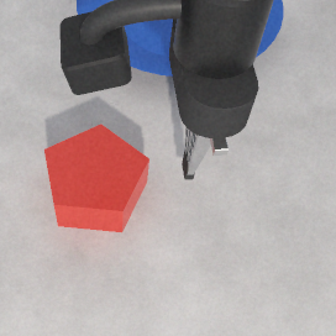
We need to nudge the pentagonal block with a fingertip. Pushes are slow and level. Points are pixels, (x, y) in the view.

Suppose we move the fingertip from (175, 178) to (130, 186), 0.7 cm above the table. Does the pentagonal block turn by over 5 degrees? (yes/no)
no
